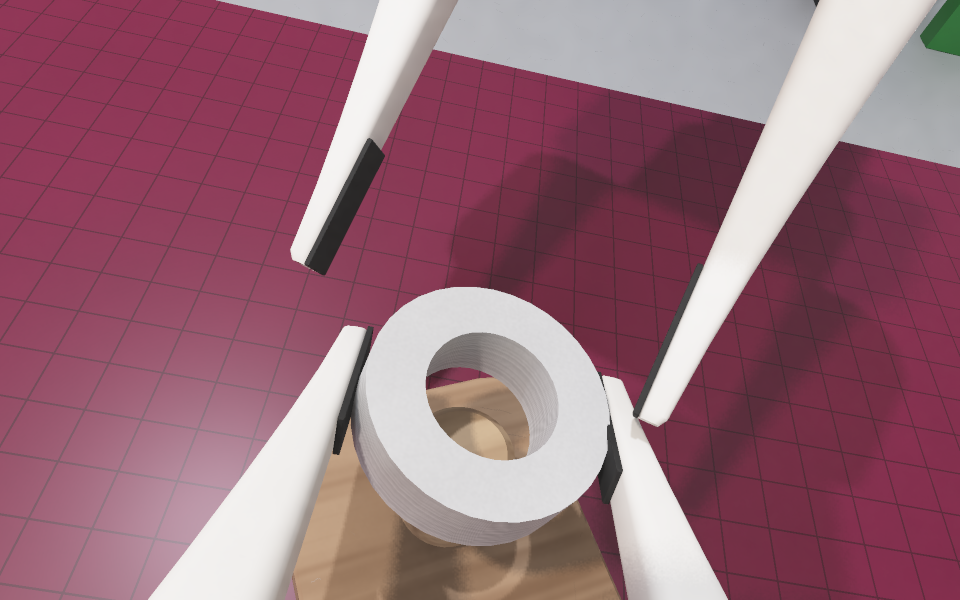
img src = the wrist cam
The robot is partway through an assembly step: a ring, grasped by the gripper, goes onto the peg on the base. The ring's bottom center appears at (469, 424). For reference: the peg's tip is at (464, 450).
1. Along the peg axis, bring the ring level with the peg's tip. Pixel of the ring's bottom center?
(463, 440)
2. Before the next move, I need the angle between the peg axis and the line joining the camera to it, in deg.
27
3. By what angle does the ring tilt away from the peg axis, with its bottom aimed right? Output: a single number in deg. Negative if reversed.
-9
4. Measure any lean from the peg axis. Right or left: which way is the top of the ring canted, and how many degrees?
Right, 9 degrees
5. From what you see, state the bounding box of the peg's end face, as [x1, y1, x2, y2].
[419, 411, 507, 493]
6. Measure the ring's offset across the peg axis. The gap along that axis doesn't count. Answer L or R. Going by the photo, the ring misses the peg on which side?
L
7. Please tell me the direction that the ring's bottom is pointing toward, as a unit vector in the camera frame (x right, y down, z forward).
[-0.33, 0.55, 0.76]
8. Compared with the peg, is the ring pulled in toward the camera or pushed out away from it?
Pushed out
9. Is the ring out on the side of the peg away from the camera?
Yes
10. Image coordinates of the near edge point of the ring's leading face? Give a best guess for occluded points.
(427, 534)
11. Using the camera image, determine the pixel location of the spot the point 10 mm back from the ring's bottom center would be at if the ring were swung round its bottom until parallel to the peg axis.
(478, 399)
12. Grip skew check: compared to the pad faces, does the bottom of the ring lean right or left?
left
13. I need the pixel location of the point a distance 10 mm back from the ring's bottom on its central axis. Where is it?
(486, 402)
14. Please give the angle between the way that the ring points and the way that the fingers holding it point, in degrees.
67
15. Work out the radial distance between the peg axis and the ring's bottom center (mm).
2.2
